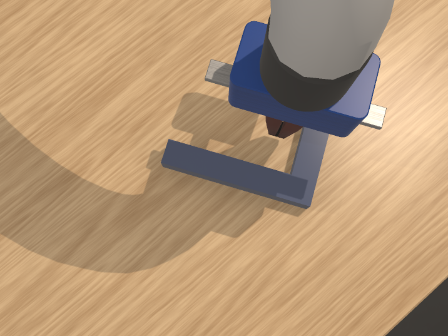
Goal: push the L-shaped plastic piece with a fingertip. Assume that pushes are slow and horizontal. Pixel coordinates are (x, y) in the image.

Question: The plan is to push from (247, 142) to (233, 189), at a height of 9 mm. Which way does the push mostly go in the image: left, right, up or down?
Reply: down

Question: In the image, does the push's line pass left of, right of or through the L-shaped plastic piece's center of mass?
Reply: Left of it

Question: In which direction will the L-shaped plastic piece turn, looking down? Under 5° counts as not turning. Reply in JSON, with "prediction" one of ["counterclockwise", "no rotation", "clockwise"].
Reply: {"prediction": "counterclockwise"}
